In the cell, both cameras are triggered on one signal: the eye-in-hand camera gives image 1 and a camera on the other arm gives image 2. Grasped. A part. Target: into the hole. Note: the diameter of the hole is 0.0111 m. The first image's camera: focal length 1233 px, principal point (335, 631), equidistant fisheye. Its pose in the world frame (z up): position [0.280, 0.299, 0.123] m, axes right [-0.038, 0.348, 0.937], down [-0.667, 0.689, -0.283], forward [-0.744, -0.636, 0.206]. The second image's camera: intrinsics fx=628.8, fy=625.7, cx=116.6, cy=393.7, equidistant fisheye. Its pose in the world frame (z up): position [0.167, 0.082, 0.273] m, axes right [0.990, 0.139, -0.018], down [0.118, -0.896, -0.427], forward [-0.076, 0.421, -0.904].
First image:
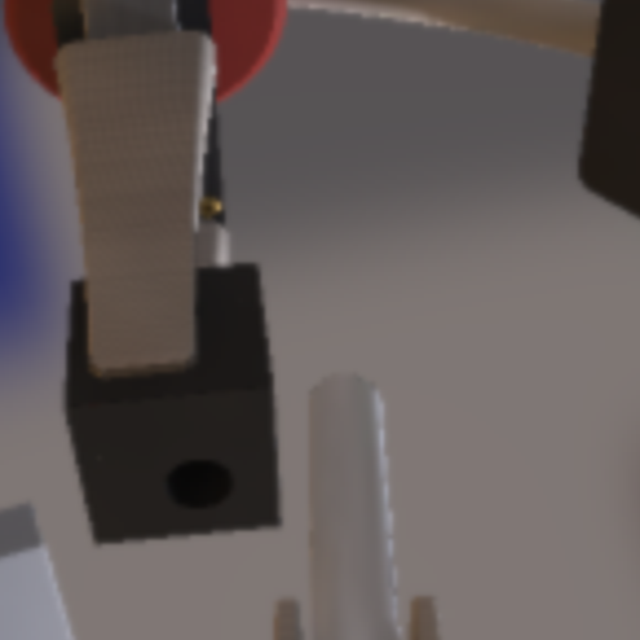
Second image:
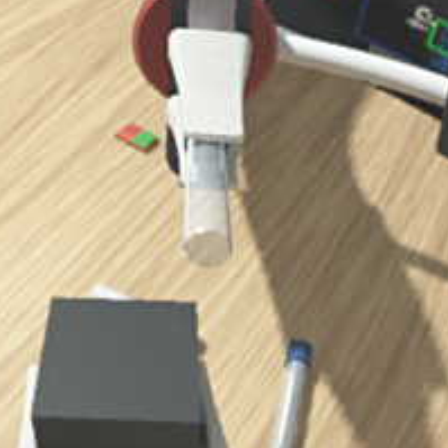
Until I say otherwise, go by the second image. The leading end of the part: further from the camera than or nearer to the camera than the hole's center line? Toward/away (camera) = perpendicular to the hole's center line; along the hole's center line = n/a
nearer
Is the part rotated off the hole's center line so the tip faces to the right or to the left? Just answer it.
left
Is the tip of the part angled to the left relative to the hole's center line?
yes
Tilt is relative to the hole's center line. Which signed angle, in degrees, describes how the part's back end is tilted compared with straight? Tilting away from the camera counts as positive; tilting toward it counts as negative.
+6°
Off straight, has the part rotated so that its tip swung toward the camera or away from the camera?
Toward the camera
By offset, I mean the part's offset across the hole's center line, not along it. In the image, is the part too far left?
No
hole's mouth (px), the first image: (199, 484)
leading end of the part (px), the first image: (344, 399)
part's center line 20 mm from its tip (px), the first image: (348, 494)
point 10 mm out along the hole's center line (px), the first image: (202, 530)
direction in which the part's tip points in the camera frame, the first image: [-0.02, -0.76, 0.65]
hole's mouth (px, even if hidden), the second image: (108, 339)
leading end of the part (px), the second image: (208, 249)
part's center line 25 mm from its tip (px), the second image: (207, 195)
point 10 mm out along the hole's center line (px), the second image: (111, 309)
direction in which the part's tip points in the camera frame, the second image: [-0.11, 0.71, -0.70]
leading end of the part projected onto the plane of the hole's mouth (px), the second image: (209, 267)
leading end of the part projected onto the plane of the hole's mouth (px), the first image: (339, 372)
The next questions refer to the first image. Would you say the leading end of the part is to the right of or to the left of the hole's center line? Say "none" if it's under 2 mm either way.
right
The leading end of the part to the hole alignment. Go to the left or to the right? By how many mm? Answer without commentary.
left, 23.1 mm
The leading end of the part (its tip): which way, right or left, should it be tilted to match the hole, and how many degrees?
Left, 5°
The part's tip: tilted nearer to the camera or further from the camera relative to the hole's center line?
further
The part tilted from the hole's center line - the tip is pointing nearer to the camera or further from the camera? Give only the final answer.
further
